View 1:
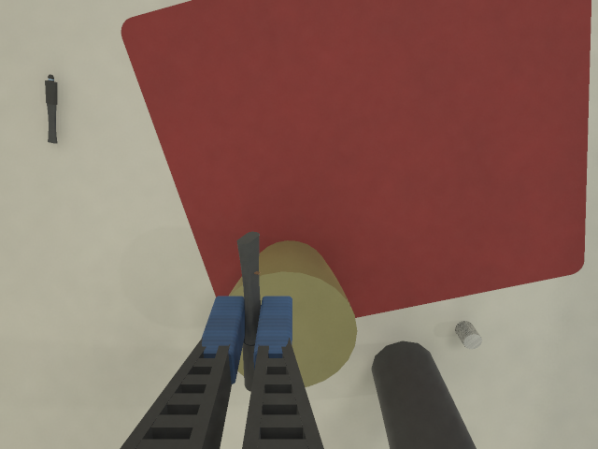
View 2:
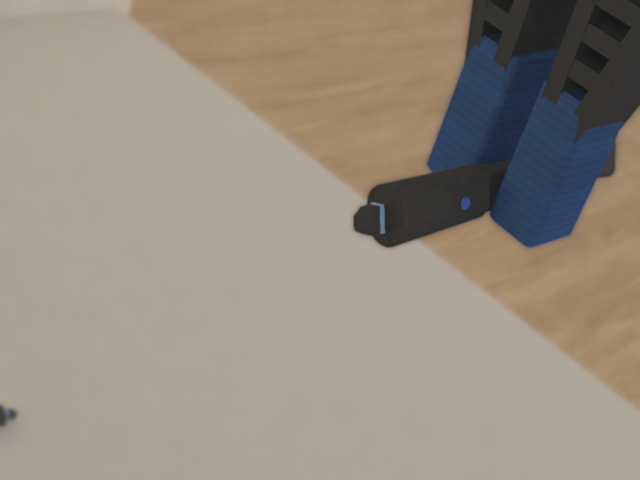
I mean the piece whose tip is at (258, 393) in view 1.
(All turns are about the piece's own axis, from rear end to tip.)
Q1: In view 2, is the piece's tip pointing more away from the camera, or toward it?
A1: toward

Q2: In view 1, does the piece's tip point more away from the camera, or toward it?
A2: away

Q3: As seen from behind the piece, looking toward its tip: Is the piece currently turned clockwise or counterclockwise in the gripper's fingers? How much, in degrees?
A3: 25° clockwise

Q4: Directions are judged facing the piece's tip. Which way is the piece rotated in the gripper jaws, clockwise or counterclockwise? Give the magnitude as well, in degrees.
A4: 25° counterclockwise

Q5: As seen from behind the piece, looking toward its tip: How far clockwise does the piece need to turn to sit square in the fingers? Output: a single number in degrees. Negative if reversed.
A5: -25
